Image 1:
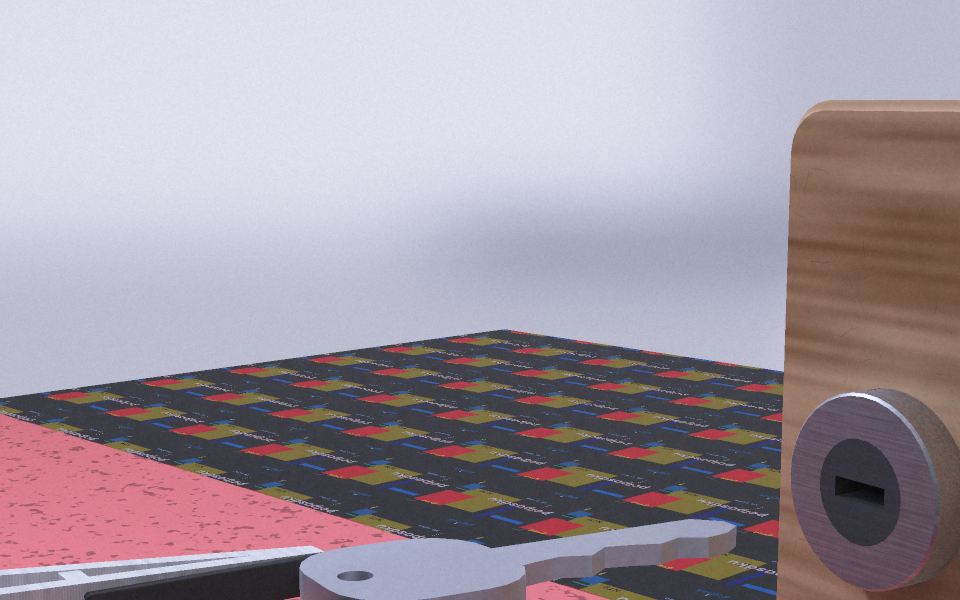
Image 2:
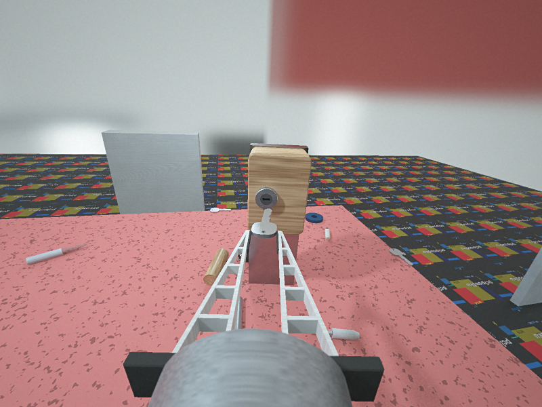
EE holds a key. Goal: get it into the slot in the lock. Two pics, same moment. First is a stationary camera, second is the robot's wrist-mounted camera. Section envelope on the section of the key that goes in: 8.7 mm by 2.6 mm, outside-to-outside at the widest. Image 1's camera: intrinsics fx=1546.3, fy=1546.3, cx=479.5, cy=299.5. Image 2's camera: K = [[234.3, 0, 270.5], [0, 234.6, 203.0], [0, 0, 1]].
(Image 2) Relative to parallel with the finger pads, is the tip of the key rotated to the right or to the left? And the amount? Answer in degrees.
Right, 5°

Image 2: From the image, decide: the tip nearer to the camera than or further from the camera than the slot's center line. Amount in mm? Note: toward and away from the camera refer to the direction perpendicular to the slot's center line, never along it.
Further, 1.1 mm
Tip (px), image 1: [729, 533]
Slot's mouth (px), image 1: [859, 492]
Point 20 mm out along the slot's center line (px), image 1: [749, 512]
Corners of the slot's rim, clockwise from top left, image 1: [835, 475], [884, 488], [883, 509], [834, 495]
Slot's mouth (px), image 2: [266, 199]
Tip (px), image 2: [268, 209]
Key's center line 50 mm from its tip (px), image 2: [263, 232]
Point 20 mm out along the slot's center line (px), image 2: [265, 206]
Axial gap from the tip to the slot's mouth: 26.4 mm
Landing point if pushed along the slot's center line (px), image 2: [269, 200]
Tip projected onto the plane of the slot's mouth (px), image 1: [877, 505]

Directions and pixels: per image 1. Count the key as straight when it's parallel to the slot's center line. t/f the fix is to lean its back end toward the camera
true

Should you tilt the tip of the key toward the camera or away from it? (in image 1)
away
